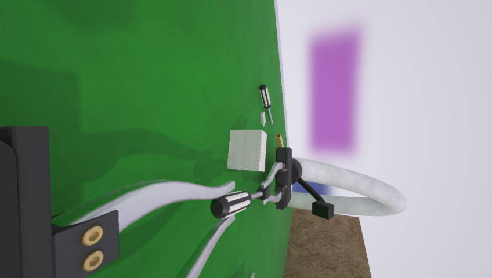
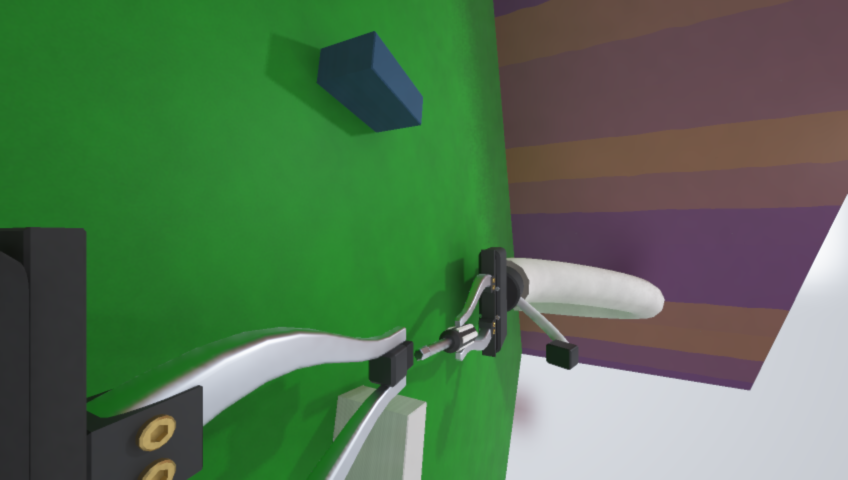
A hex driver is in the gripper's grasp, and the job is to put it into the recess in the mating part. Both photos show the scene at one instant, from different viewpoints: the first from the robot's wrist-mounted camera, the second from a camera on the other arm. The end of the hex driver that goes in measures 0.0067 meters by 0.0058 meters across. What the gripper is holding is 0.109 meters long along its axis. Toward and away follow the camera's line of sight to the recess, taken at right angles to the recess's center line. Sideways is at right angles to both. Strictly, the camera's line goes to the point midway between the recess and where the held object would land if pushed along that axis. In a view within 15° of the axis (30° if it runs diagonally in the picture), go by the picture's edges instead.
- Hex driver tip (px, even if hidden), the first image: [260, 193]
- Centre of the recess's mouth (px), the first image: [260, 195]
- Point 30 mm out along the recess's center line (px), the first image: [252, 201]
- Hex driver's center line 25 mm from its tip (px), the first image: [254, 195]
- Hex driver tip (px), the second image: [418, 354]
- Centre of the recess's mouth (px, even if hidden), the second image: [403, 351]
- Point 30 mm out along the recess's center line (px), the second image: [425, 335]
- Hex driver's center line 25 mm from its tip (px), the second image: [434, 347]
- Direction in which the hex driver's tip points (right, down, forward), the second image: [-0.40, -0.17, -0.90]
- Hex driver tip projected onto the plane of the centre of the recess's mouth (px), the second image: [409, 362]
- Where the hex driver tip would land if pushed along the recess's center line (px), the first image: [263, 191]

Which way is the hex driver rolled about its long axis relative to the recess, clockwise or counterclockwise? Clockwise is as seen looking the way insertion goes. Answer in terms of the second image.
Counterclockwise

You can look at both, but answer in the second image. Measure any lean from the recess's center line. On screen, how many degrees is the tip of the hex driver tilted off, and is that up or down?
7°, up

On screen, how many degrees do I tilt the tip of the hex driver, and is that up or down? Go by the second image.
7°, down

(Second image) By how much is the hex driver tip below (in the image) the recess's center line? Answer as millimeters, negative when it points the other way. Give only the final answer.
6.3

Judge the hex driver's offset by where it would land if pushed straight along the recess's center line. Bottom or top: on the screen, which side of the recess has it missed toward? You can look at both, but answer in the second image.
bottom
